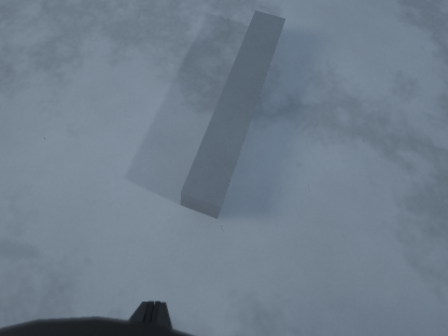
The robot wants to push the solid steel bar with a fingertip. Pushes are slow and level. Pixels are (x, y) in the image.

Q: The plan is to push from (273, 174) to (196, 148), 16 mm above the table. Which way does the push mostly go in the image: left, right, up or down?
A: left

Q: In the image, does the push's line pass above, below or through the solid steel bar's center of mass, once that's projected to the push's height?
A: Below it

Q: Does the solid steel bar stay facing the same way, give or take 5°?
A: No
